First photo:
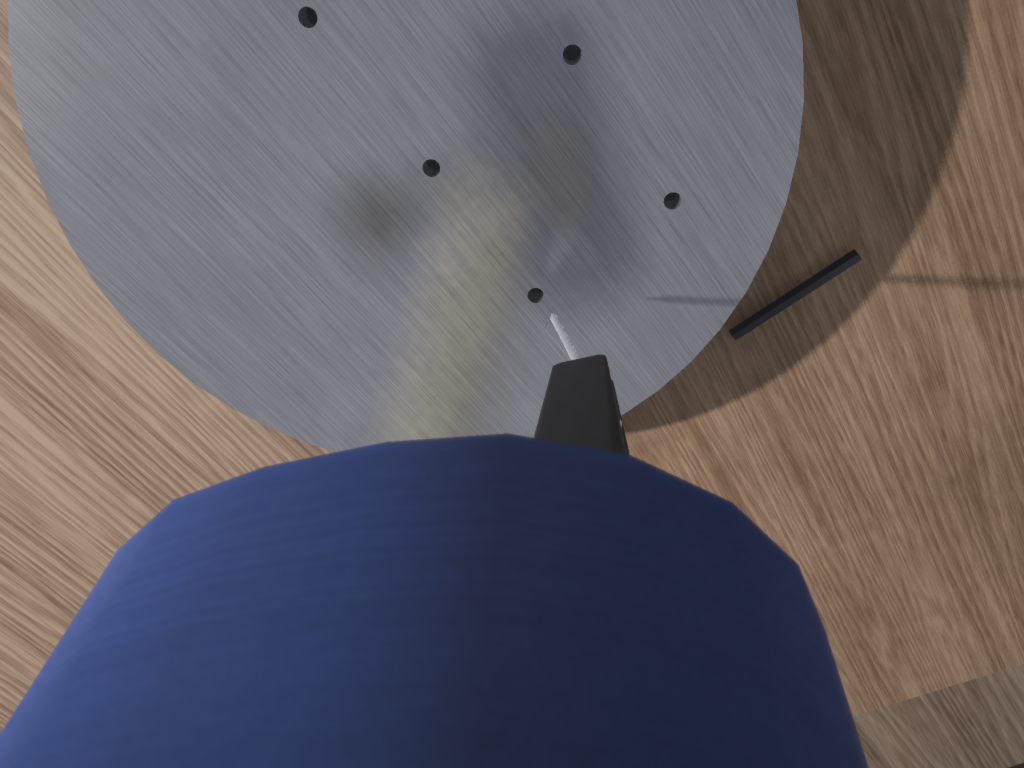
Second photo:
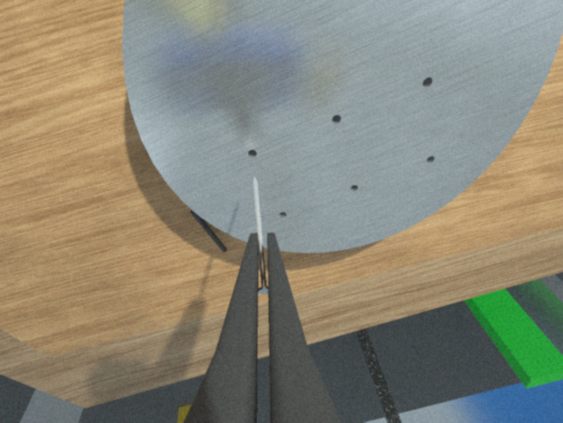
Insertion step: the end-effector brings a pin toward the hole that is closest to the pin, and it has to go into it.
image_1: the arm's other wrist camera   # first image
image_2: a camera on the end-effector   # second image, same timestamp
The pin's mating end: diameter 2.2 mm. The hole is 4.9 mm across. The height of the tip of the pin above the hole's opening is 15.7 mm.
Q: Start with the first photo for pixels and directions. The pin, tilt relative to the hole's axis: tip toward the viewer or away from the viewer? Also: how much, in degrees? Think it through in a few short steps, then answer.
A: Tip at (551, 313)
20 mm back along its center line: (567, 342)
If it were straight, that would be at (552, 346)
The difference has a component of 3.2 px toward the viewer
At about 3.43 px/mm, that's 3.2 / 3.43 = 0.9 mm
Its back end leans asin(0.9 / 20) = 3° that way, so its tip points away from the viewer
Answer: 3° away
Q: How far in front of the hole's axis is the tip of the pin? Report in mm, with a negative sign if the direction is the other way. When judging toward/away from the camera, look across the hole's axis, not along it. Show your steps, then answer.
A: The first photo: tip at (551, 313), hole at (535, 295)
The second photo: tip at (254, 177), hole at (252, 153)
Let g be the gap along the axis, d the offset away from the first photo's camera, and s the offset to the right in the first photo
s ≈ 4.7 mm
In the first photo it looks 4.9 mm out along the axis: 0.4 g + 0.91 d - 0.02 s = 4.9
In the second photo it looks 11.7 mm out along the axis: 0.47 g - 0.29 d + 0.83 s = 11.7
Solving: g = 15.7 mm, d = -1.4 mm
Answer: +1.4
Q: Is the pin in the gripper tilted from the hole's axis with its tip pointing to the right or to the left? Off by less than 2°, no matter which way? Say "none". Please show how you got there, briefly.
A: Tip at (551, 313)
20 mm back along its center line: (567, 342)
If it were straight, that would be at (552, 346)
The difference has a component of 14.8 px to the right
At about 3.86 px/mm, that's 14.8 / 3.86 = 3.8 mm
Its back end leans asin(3.8 / 20) = 11° that way, so its tip points to the left
Answer: Left
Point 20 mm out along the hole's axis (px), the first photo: (534, 324)
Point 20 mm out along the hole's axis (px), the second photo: (254, 173)
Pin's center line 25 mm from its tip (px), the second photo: (257, 214)
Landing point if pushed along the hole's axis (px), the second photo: (253, 161)
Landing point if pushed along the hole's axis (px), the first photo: (551, 291)
